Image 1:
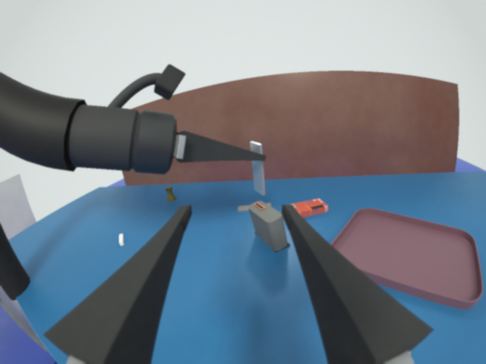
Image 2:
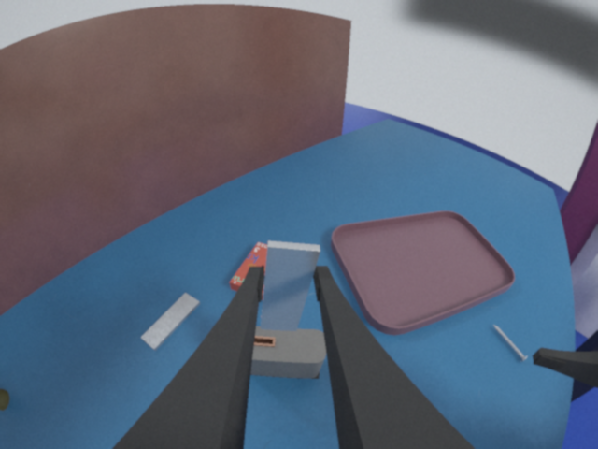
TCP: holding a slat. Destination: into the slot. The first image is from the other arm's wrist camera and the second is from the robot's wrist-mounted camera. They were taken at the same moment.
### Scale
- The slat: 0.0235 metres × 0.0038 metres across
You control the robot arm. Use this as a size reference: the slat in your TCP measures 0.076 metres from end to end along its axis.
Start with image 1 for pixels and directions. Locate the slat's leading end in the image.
(259, 192)
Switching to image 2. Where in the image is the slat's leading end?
(278, 327)
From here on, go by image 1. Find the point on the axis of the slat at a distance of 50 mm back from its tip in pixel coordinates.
(257, 161)
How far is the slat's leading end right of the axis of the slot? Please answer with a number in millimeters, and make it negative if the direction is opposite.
6
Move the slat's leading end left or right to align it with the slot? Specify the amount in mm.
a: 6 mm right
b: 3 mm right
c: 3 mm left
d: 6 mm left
d
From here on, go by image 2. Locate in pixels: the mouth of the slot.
(257, 340)
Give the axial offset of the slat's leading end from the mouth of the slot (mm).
32 mm
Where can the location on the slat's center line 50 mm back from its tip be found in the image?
(287, 281)
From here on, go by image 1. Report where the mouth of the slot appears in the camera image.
(259, 205)
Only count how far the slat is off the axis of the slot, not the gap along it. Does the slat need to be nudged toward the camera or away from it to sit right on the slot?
Away from it
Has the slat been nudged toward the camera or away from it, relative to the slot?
Toward it
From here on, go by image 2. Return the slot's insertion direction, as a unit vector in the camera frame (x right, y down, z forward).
[-0.02, 0.67, 0.74]
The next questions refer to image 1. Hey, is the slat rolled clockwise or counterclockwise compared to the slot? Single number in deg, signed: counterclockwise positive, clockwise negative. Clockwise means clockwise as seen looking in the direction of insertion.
4
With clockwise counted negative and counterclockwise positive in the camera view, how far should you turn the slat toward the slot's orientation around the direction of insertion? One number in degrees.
-4°
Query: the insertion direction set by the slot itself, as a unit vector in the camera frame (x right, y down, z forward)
[0.26, 0.89, 0.37]
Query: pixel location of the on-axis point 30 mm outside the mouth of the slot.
(254, 189)
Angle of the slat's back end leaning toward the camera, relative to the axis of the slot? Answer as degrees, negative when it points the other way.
4
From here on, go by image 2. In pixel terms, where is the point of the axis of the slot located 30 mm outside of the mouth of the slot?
(252, 325)
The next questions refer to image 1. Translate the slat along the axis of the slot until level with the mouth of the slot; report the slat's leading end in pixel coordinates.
(264, 209)
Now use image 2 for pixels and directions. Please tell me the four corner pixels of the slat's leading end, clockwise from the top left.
(260, 324), (296, 326), (296, 331), (260, 329)
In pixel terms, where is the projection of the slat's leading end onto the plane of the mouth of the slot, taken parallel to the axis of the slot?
(280, 343)
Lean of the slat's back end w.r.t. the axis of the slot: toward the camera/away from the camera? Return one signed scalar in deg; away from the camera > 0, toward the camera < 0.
4
